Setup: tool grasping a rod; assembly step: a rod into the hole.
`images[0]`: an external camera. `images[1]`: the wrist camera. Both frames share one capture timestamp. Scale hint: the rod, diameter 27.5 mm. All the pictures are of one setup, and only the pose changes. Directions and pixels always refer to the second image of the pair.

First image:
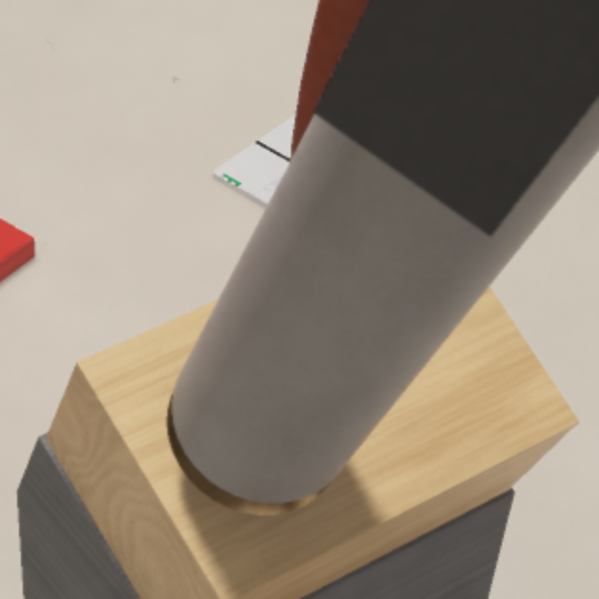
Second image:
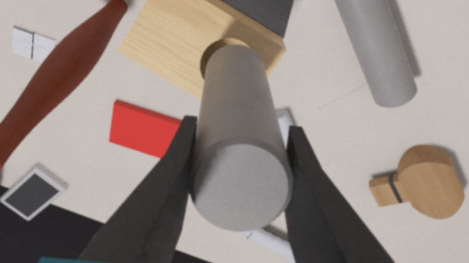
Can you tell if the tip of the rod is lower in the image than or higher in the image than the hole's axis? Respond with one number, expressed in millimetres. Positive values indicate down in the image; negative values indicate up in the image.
0.4
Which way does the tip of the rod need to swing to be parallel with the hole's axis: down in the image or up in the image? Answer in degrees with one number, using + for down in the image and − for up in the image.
0
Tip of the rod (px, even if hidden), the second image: [235, 72]

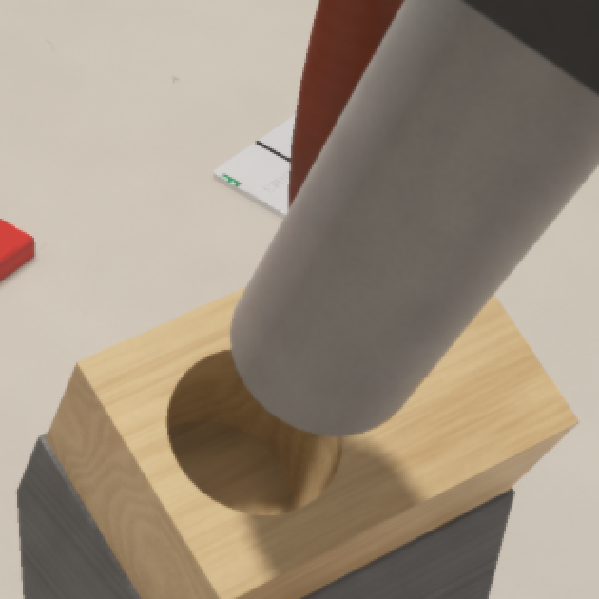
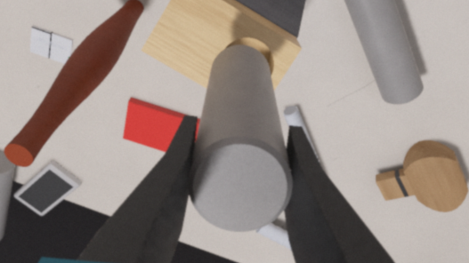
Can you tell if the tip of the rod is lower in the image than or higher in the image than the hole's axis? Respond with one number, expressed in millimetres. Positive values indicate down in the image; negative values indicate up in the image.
-1.9
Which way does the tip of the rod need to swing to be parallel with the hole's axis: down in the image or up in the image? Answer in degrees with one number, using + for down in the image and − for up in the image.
0
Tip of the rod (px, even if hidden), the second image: [240, 72]
